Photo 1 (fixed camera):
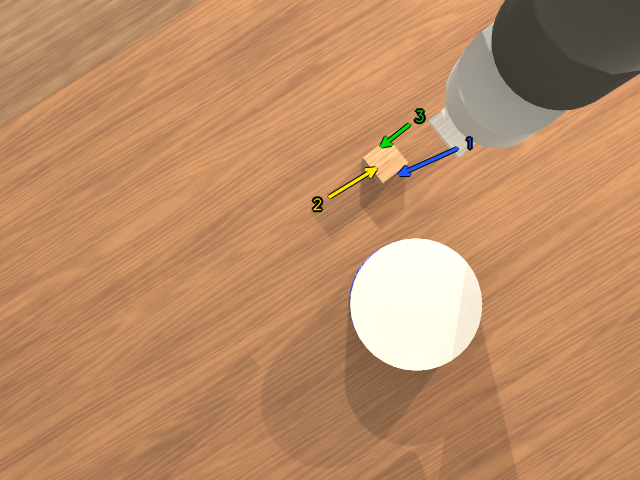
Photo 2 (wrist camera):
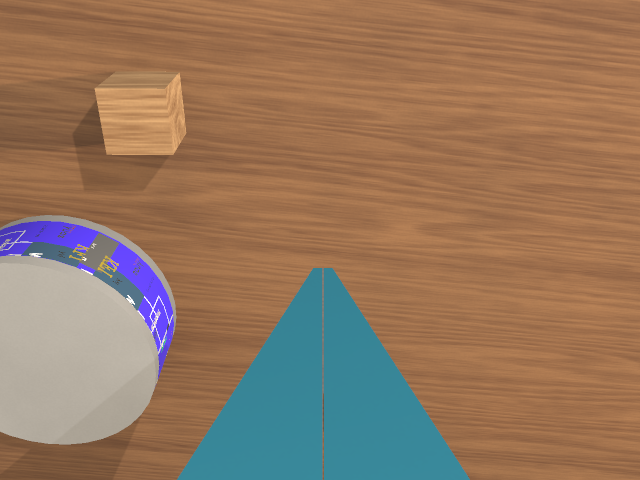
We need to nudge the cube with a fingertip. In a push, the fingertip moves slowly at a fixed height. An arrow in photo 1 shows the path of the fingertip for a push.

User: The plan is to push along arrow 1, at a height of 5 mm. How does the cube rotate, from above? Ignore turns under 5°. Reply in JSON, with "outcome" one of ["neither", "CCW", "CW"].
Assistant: {"outcome": "CW"}
